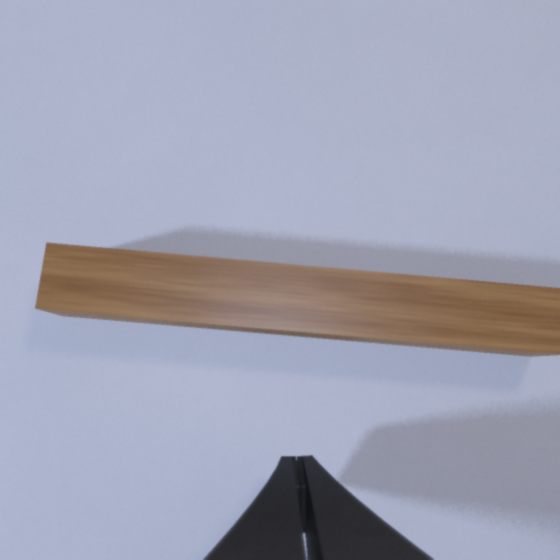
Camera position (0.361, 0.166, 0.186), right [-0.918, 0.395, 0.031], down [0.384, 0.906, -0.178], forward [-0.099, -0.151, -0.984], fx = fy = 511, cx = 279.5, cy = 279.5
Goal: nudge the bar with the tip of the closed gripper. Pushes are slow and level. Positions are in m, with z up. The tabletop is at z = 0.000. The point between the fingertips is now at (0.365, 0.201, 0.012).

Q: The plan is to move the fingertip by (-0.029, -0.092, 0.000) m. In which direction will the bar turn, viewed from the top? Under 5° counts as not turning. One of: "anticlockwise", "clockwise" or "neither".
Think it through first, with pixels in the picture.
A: The push goes from (296, 477) to (268, 193).
In the picture, it goes mostly up.
The center of mass is at (302, 302).
The push's line passes left of the center of mass.
Pushing up, left of the center of mass, turns it clockwise.
Answer: clockwise

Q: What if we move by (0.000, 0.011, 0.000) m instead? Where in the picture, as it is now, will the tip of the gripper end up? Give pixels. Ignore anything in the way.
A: (310, 510)
